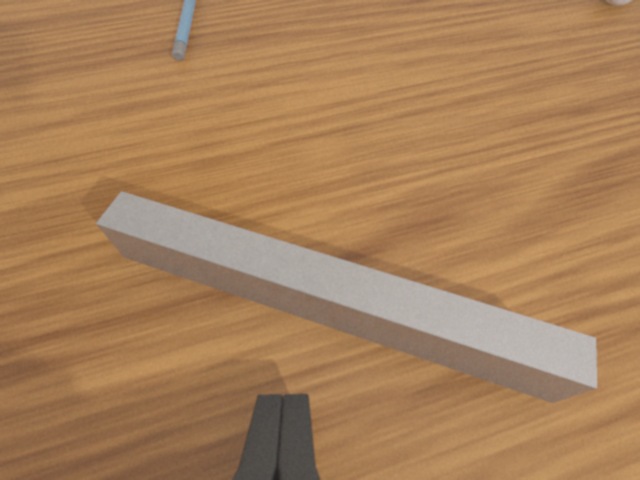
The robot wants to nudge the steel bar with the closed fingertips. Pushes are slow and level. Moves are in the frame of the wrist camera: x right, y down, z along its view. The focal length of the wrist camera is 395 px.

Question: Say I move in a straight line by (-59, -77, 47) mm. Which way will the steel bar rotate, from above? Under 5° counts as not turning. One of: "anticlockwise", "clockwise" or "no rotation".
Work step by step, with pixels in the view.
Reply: The push goes from (283, 409) to (164, 200).
In the view, it goes mostly up.
The center of mass is at (326, 291).
The push's line passes left of the center of mass.
Pushing up, left of the center of mass, turns it clockwise.
Answer: clockwise

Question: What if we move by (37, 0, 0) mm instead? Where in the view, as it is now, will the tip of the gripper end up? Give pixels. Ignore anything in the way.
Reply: (390, 409)

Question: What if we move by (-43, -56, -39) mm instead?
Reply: (94, 248)

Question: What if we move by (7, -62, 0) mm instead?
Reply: (302, 228)

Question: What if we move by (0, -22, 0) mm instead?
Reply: (283, 344)

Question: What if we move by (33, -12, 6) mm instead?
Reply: (376, 369)
